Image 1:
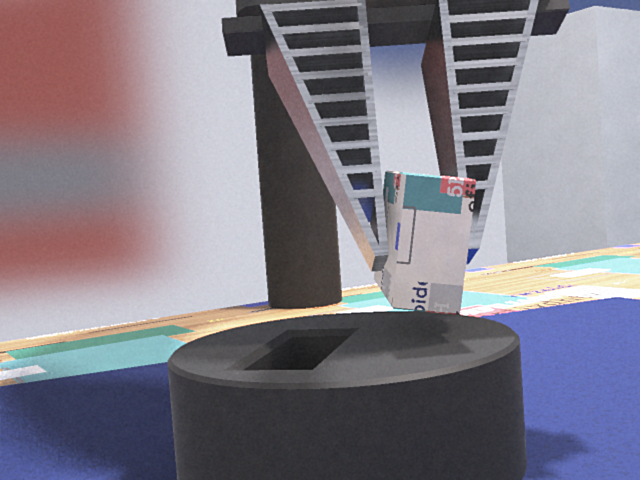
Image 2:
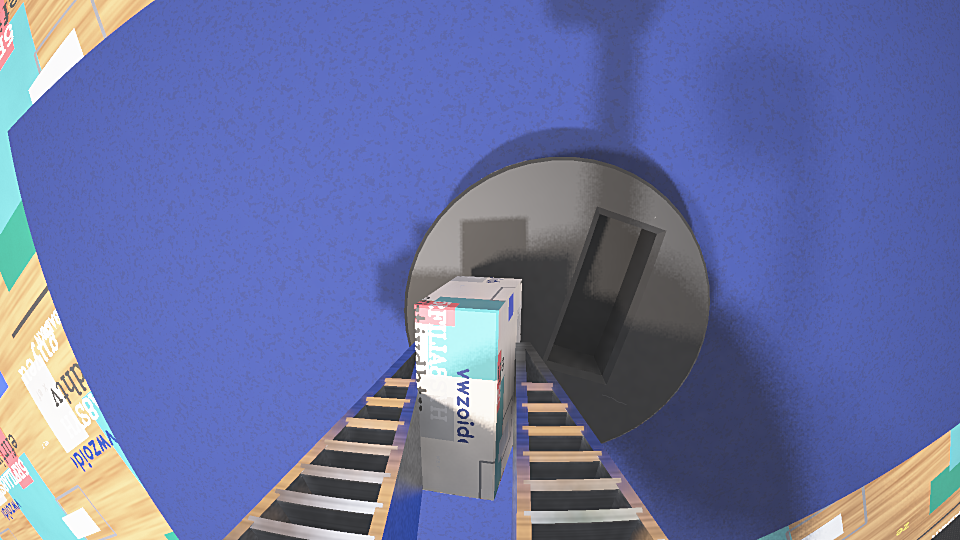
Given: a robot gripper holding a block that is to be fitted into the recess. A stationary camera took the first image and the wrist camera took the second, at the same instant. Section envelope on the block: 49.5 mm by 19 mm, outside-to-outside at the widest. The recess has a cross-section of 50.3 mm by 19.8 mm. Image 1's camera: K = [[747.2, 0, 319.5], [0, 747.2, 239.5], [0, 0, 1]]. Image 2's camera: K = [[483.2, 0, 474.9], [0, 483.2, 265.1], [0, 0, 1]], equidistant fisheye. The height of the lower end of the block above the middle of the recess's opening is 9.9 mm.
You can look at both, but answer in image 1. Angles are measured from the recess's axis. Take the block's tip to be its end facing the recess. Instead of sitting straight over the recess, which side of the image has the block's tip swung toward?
Left
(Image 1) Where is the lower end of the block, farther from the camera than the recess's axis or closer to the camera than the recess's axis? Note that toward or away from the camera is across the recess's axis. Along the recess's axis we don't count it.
farther
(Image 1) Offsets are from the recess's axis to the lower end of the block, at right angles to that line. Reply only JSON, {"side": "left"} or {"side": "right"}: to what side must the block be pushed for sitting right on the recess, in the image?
{"side": "left"}
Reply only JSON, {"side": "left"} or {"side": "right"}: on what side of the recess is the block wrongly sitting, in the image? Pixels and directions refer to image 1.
{"side": "right"}
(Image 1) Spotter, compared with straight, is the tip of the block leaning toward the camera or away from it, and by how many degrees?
Away from the camera, 2°
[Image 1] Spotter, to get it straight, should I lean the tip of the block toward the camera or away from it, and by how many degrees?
Toward the camera, 2°
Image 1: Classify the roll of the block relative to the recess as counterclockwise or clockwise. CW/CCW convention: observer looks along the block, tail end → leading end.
counterclockwise
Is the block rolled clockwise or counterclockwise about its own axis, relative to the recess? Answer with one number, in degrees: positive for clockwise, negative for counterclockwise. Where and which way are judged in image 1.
-17
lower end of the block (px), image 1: (412, 295)
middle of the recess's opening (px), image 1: (298, 347)
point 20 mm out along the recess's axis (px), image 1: (293, 277)
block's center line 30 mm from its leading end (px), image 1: (423, 198)
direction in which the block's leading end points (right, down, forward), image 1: [-0.10, 0.99, 0.10]
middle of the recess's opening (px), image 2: (603, 300)
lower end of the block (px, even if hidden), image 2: (488, 357)
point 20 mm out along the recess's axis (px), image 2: (616, 320)
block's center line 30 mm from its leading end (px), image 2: (463, 398)
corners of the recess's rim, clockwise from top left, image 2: (600, 214), (658, 234), (603, 378), (547, 362)
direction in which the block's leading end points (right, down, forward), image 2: [0.23, -0.16, 0.96]
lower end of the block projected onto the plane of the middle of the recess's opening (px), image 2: (489, 345)
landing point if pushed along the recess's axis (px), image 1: (414, 327)
